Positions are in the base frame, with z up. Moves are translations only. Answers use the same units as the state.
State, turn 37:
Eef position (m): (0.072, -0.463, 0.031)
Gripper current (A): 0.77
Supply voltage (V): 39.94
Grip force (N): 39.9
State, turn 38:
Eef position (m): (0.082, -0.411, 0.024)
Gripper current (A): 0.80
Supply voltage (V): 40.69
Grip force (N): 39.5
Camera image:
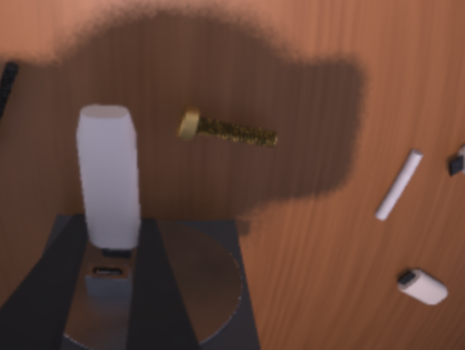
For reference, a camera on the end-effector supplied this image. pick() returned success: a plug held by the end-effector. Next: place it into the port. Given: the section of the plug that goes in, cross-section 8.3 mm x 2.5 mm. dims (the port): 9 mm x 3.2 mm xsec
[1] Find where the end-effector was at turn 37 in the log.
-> (0.072, -0.463, 0.031)
